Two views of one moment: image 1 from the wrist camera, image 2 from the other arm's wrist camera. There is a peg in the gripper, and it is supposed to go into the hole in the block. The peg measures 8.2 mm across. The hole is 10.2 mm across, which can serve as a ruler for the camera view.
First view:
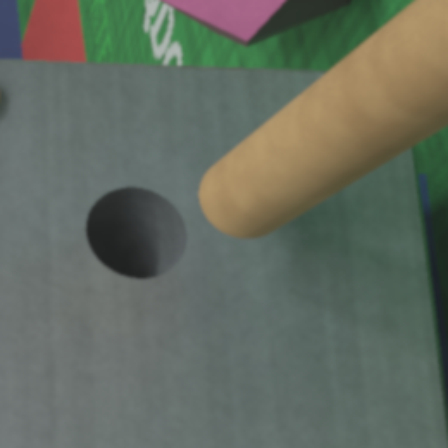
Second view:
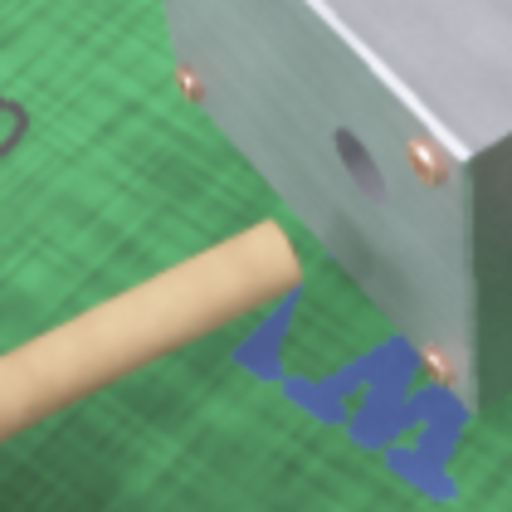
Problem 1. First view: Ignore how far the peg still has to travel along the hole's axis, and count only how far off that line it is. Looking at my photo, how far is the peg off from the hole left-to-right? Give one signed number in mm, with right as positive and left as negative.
+6.7 mm
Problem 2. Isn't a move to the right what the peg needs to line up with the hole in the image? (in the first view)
No
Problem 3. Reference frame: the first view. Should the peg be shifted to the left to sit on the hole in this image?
Yes
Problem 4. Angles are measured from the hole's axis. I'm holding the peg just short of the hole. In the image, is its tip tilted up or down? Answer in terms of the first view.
Up
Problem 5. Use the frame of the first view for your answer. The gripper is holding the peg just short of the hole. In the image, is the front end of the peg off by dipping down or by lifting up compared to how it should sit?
up
